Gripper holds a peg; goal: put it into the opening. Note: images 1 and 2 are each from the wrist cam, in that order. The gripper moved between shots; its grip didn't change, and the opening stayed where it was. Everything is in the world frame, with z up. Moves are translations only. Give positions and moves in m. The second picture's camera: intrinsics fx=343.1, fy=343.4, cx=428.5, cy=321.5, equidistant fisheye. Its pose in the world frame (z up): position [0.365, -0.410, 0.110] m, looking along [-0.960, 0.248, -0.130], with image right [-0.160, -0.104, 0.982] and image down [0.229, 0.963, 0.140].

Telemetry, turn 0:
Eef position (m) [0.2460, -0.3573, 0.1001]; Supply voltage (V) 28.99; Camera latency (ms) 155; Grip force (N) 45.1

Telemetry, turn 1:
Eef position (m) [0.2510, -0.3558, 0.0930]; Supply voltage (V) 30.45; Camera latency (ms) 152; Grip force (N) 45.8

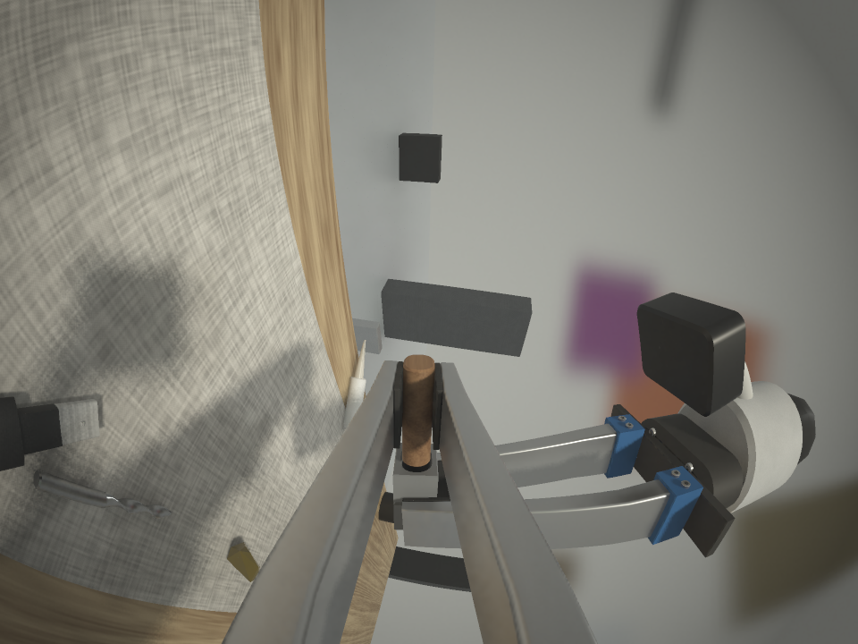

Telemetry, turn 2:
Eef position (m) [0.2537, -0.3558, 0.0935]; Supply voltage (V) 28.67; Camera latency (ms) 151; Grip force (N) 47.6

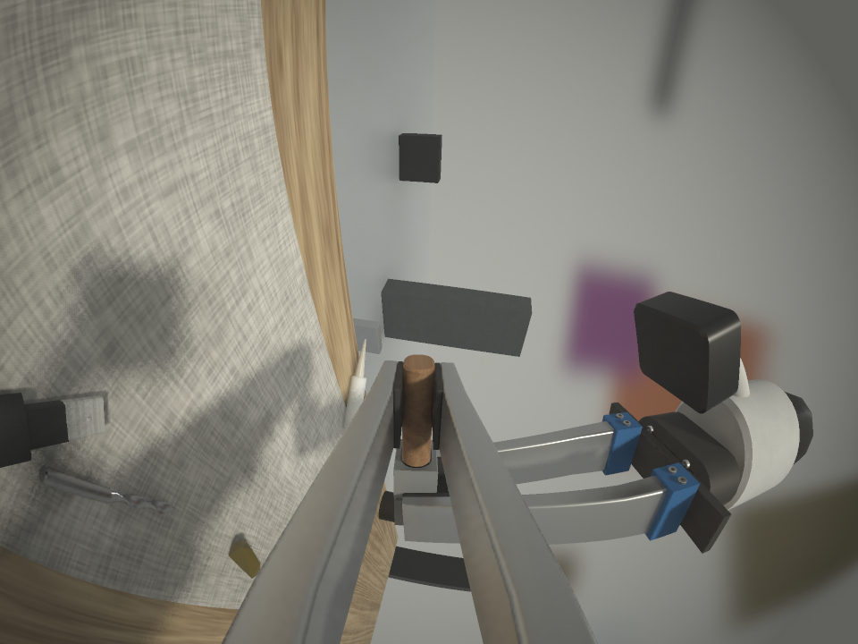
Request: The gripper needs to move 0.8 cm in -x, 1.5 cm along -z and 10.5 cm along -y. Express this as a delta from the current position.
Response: [-0.0080, -0.1050, -0.0150]
